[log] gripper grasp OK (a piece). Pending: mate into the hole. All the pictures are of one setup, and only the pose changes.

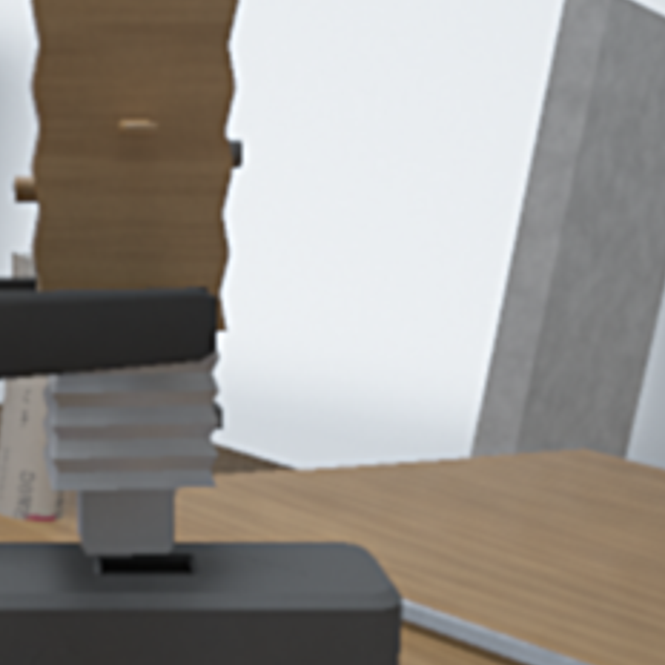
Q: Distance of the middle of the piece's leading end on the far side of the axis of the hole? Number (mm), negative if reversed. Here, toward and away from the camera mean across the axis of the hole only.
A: -1
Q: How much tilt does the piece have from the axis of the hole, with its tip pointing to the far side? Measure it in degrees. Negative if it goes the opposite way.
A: 3
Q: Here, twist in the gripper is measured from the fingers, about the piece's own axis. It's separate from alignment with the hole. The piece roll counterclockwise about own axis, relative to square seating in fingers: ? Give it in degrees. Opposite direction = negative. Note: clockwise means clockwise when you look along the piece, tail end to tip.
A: -17
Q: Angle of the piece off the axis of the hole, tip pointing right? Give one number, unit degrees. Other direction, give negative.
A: -1
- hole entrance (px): [145, 563]
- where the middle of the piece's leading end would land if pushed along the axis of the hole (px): [124, 566]

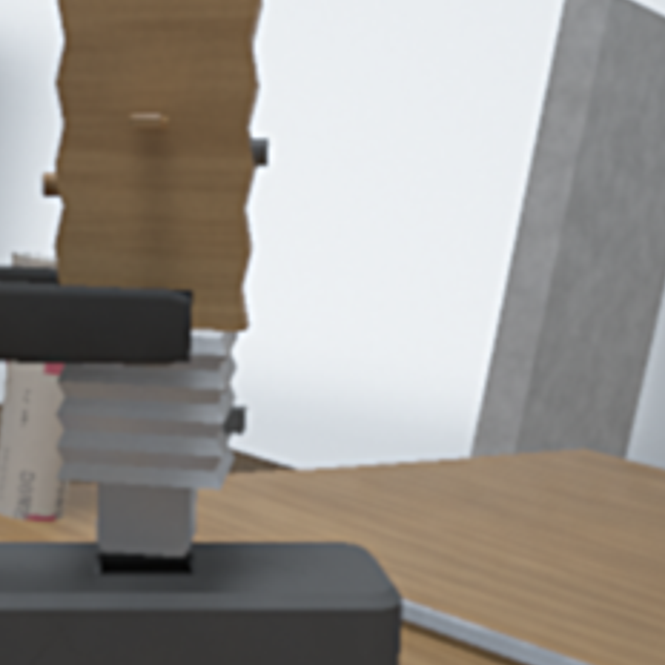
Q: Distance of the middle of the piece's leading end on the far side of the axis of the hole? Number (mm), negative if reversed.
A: -2
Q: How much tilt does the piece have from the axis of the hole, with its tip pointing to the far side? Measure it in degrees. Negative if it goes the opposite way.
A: 0
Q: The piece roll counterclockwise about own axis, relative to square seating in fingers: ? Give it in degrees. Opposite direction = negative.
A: -1
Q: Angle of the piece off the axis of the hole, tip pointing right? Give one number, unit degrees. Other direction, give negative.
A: -1
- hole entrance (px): [145, 563]
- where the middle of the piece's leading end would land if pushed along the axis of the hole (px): [146, 569]

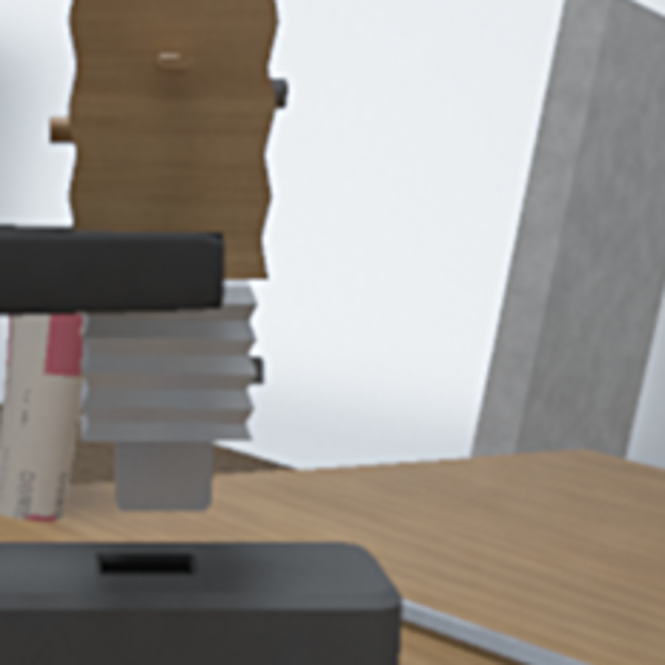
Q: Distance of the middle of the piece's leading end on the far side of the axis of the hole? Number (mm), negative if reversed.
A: -4
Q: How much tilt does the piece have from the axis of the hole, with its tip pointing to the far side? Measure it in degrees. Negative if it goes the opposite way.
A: 2
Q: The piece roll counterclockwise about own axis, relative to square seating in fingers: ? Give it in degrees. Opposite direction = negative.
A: 0
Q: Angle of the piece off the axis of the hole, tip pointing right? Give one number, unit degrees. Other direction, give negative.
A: 0
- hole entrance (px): [145, 563]
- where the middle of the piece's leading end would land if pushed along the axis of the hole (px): [161, 576]
